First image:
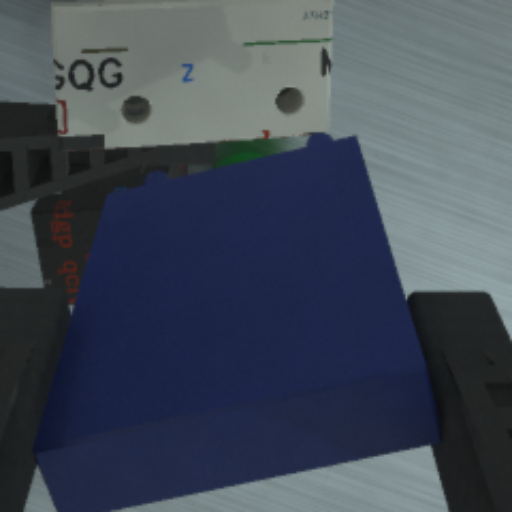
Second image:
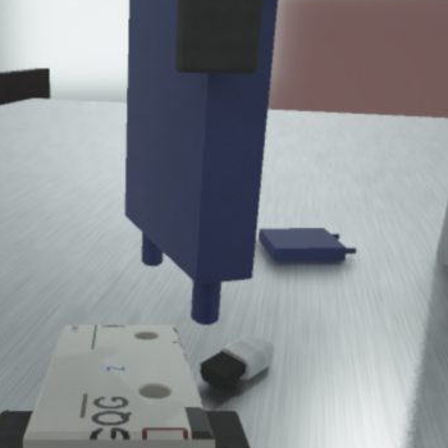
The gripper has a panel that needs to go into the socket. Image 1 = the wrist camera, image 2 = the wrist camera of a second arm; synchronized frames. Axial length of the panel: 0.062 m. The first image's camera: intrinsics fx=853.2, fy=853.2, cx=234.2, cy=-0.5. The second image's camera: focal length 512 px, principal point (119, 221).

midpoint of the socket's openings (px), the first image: (214, 105)
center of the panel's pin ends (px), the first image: (238, 163)
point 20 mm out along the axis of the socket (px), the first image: (231, 153)
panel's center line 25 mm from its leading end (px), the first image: (238, 244)
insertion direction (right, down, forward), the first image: [-0.16, -0.26, 0.95]
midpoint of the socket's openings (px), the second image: (149, 359)
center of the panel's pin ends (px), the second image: (174, 288)
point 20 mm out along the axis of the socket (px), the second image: (150, 258)
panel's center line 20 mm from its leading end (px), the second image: (179, 189)
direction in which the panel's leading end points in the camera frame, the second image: [-0.01, 0.96, 0.27]
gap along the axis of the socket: 14 mm
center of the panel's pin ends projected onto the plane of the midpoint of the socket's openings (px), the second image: (174, 354)
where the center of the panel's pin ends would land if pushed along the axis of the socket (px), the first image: (226, 130)
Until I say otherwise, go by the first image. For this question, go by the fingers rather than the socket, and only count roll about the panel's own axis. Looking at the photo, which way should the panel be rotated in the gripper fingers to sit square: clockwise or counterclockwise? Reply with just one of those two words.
clockwise
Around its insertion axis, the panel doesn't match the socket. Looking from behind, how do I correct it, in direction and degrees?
Clockwise by 15°
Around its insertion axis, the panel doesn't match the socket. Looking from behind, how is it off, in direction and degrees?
Counter-clockwise by 15°
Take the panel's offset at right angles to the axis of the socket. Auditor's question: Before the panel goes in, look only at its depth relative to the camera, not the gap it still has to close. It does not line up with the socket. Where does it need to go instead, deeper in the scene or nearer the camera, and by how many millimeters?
Nearer the camera, 5 mm
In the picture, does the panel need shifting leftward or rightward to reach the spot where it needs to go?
It needs shifting leftward.
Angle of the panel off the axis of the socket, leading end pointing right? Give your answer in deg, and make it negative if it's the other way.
+9
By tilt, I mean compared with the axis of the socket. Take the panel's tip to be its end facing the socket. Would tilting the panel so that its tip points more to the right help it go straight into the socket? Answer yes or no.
no
